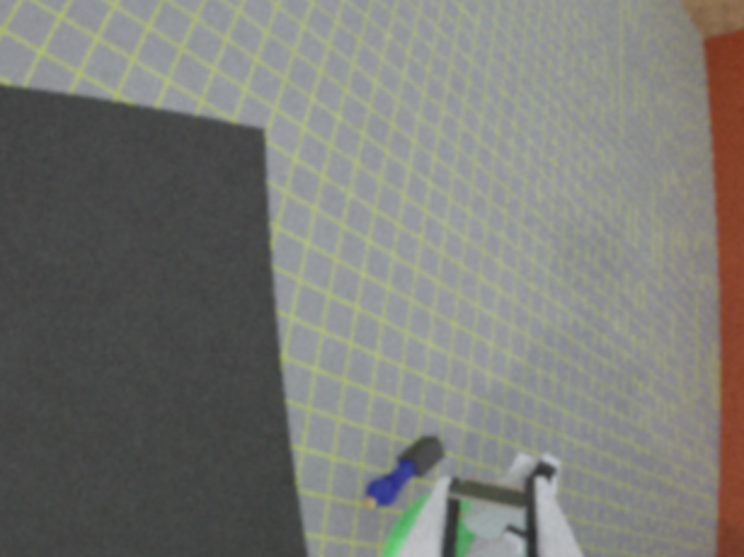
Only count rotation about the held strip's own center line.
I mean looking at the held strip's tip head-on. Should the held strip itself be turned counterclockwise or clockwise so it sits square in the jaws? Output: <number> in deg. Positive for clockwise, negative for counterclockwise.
+12
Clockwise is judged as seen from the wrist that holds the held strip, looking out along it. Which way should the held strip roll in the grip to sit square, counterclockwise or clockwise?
counterclockwise
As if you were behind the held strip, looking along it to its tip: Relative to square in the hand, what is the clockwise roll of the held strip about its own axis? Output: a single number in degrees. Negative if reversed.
+12
